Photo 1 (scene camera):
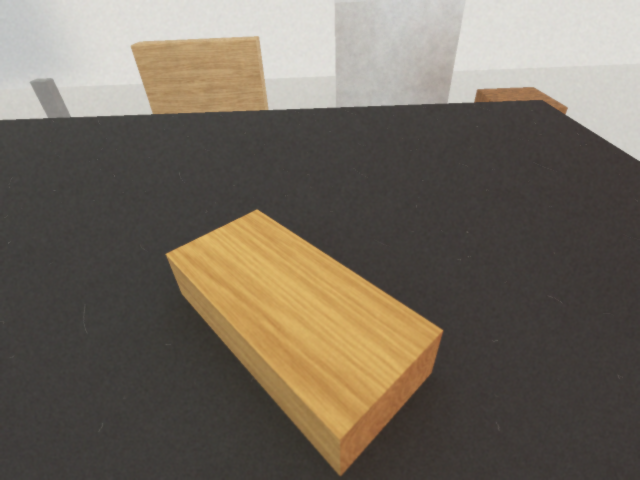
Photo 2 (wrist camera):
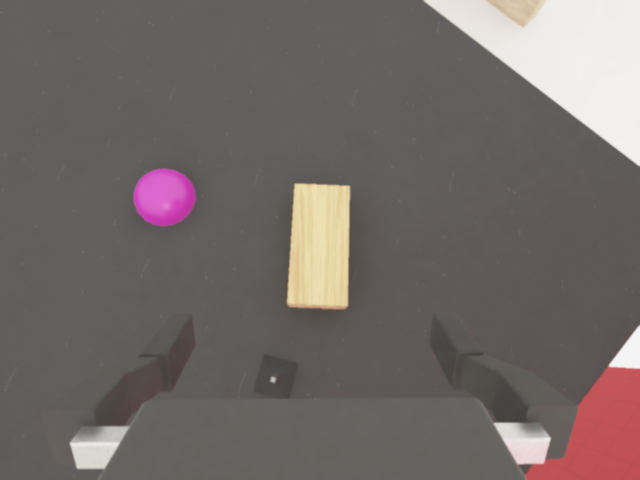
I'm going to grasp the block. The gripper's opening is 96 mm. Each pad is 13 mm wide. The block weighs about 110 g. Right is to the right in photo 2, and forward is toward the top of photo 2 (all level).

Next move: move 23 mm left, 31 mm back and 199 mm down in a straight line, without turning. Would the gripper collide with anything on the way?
No
